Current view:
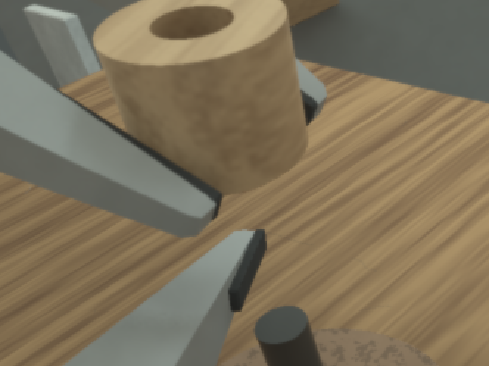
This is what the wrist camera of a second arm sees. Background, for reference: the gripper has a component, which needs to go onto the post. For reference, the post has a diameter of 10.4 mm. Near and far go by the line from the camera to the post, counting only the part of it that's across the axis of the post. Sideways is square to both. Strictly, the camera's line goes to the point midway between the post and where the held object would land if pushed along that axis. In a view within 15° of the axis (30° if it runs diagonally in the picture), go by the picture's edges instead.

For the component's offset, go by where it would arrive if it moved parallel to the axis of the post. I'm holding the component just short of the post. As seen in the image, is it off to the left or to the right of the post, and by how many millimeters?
To the right, 1.1 mm
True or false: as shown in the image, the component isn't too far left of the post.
True
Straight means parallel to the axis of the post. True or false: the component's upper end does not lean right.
false
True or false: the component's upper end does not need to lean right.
true
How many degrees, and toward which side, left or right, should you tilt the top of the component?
3 degrees, left
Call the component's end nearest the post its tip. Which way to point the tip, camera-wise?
Toward the camera.
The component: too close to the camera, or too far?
Too far
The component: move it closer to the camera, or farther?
Closer
